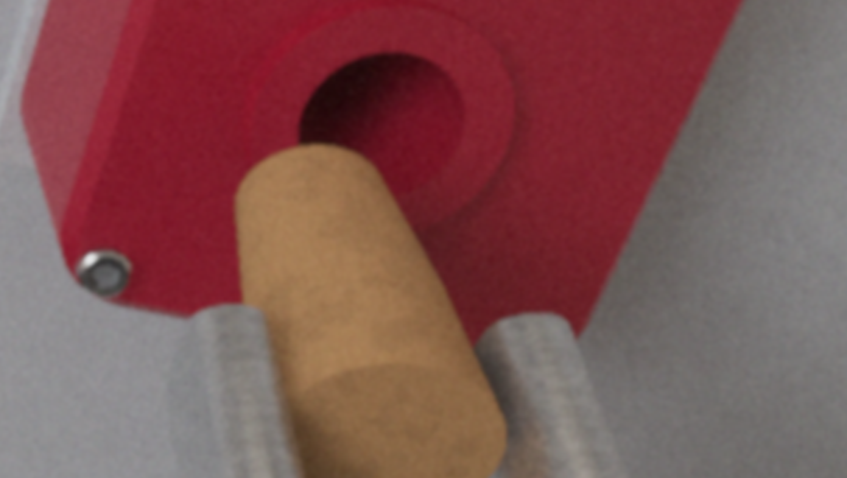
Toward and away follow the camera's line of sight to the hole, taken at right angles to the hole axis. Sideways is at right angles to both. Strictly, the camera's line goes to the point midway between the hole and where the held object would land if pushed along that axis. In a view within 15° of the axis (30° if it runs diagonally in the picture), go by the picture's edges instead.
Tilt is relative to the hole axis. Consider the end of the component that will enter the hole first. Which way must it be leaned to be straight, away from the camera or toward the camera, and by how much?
Away from the camera, 4.9°

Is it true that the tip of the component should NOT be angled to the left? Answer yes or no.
no

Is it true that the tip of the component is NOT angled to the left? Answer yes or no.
yes

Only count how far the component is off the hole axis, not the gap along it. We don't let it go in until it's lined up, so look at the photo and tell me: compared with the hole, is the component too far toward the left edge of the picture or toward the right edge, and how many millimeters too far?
Toward the left edge, 9.9 mm

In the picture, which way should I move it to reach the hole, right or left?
right

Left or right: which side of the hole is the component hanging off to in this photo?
left
